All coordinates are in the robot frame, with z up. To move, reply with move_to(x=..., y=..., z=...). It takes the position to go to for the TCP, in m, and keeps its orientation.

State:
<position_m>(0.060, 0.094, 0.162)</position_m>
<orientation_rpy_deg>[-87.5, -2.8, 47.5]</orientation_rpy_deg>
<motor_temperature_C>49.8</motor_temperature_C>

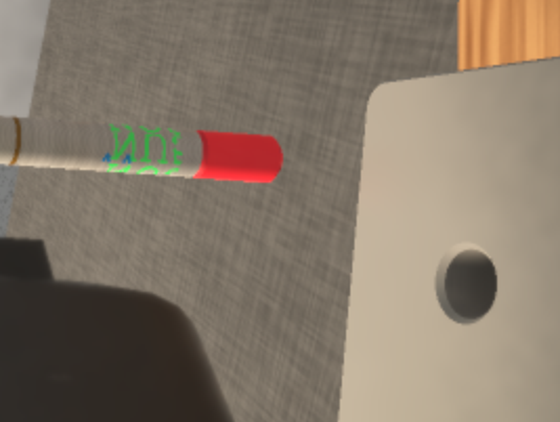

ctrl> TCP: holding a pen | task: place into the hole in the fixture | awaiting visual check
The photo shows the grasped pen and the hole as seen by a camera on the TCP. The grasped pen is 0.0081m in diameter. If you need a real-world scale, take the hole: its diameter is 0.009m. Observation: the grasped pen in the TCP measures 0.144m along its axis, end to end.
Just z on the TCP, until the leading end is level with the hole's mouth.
move_to(x=0.060, y=0.094, z=0.158)
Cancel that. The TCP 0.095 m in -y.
move_to(x=0.060, y=-0.001, z=0.162)
